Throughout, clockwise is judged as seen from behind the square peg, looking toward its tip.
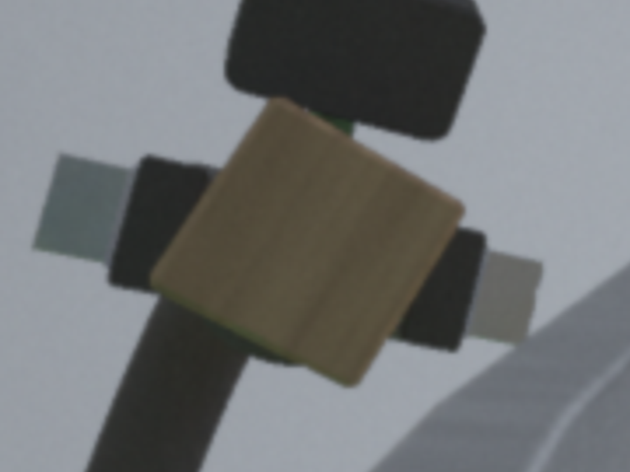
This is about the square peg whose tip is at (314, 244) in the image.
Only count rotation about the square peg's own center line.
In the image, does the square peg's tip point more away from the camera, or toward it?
toward

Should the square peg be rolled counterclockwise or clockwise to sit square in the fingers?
clockwise

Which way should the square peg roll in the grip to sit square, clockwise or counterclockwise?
clockwise
